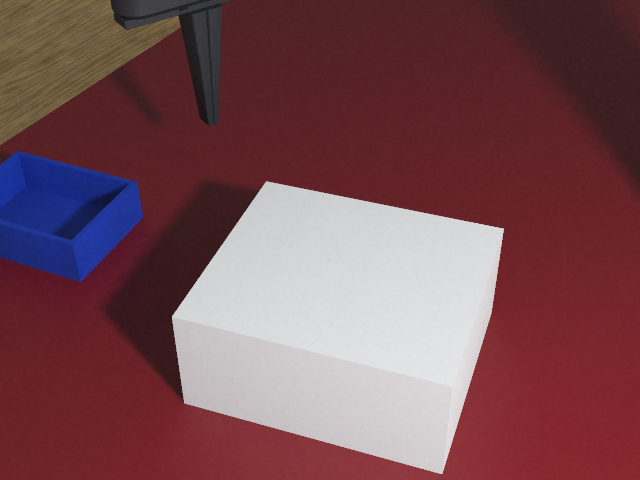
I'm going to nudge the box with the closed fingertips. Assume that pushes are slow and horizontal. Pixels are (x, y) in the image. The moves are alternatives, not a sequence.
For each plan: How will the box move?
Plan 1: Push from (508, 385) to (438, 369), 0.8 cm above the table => It slides along with almost no turn.
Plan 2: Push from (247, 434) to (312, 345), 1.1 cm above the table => It slides, and turns clockwise by about 15° (seen from above).
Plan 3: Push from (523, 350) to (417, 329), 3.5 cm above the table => It slides along with almost no turn.
